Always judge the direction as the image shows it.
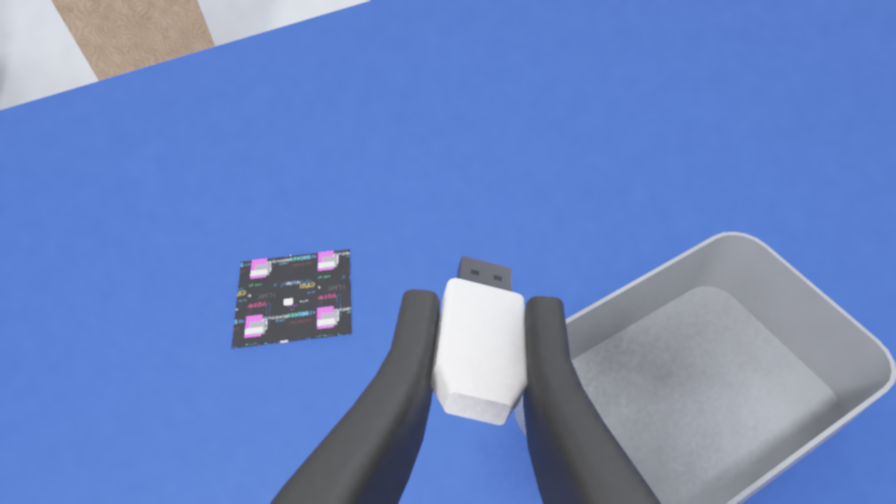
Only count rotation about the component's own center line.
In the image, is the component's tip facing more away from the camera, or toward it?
away
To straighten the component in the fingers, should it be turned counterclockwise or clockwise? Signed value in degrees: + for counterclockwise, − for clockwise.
13
